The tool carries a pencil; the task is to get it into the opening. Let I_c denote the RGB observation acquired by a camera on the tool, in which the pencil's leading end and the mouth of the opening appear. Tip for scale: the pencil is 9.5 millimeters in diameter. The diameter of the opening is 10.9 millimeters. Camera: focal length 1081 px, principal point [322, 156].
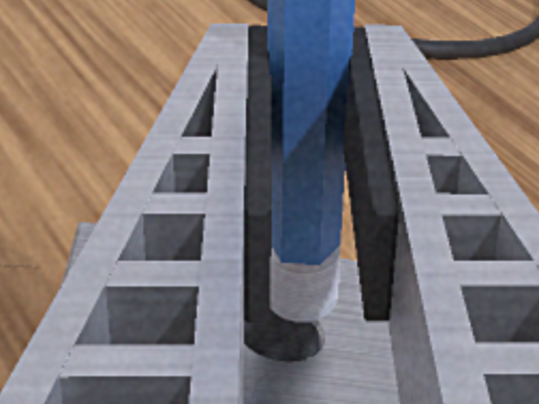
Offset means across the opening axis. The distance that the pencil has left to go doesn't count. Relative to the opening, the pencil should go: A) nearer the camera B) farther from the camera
A
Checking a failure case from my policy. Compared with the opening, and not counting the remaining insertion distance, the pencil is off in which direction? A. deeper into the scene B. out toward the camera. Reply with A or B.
A
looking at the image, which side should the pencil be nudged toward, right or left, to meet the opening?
left
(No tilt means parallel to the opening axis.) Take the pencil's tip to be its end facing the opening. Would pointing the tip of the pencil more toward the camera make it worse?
No
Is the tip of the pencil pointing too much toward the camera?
No
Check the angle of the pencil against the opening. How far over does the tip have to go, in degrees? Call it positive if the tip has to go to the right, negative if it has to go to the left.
-8.5°
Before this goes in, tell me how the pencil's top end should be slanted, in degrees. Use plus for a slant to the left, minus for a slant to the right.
-8.5°
